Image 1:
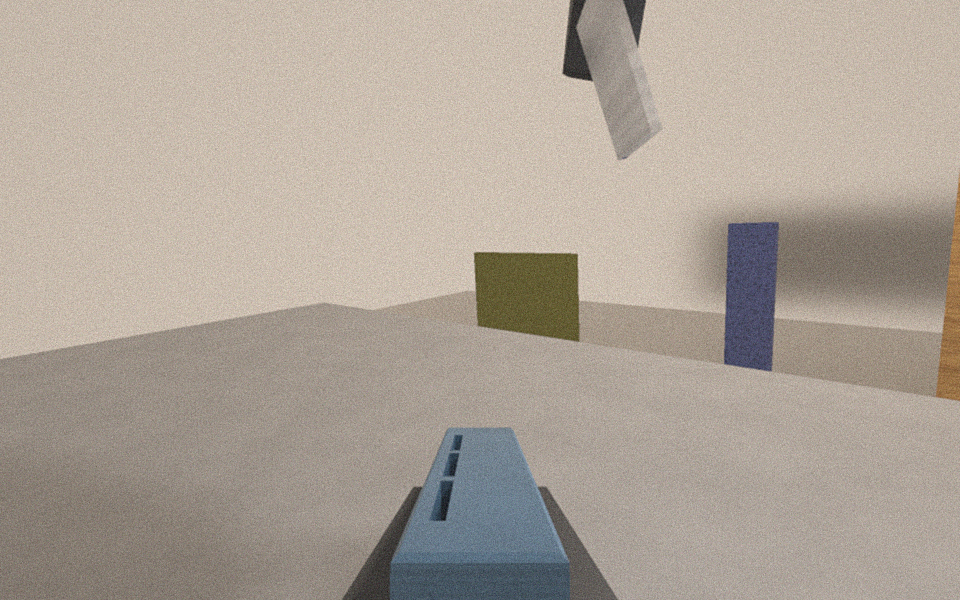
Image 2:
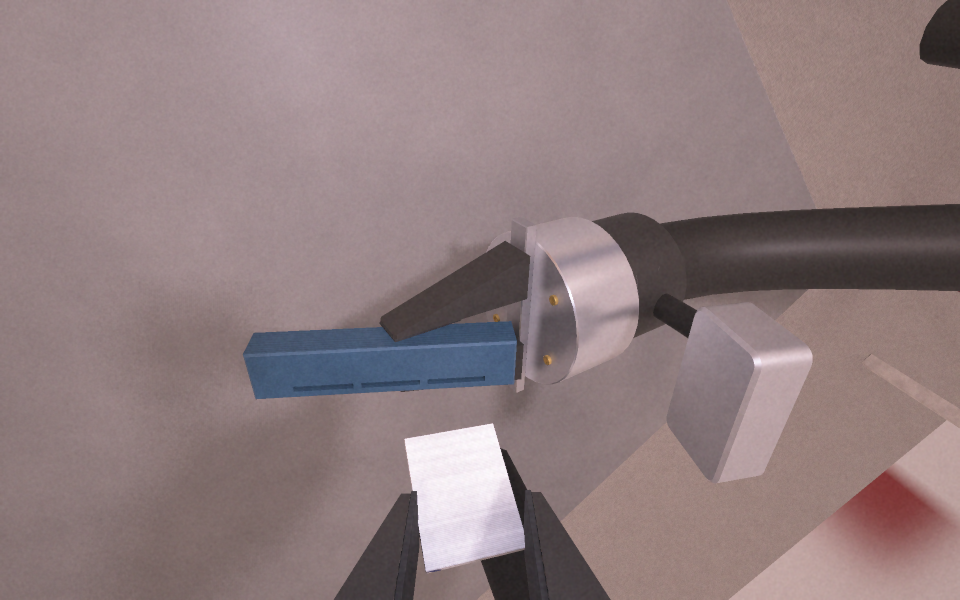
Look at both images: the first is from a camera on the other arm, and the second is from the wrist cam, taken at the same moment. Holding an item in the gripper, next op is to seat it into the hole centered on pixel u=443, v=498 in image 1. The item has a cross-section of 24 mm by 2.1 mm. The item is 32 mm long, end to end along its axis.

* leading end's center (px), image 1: (637, 147)
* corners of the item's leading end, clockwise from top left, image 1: (618, 161), (651, 133), (662, 129), (626, 158)
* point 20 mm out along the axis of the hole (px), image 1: (444, 386)
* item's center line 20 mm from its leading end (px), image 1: (608, 53)
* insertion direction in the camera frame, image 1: [0.00, 0.99, -0.10]
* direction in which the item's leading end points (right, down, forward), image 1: [0.32, 0.95, 0.05]
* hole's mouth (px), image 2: (456, 380)
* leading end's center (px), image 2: (449, 432)
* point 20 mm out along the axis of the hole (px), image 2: (459, 412)
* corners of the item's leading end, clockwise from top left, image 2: (404, 438), (492, 423), (491, 426), (404, 442)
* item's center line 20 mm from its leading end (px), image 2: (466, 507)
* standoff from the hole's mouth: 68.8 mm
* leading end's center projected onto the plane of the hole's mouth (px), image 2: (440, 301)
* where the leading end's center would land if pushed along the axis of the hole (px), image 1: (649, 489)
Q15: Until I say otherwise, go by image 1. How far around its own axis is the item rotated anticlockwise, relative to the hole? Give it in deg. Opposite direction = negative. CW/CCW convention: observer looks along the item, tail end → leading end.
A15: -3
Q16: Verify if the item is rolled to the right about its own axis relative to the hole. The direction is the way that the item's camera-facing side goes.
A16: no
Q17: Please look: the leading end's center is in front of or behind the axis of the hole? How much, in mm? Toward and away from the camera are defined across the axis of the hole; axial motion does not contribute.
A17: 11.2 mm behind
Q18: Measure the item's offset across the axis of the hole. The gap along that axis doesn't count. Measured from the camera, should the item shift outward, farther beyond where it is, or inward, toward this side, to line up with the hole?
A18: Inward
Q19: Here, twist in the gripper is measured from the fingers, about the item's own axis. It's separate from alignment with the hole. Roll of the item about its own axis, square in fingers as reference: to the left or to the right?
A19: left
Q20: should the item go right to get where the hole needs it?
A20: no
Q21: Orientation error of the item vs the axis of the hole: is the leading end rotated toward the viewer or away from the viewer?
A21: away
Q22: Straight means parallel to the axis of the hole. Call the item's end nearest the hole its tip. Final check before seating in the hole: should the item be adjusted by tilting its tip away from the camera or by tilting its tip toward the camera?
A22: It should be adjusted by tilting its tip 12° toward the camera.
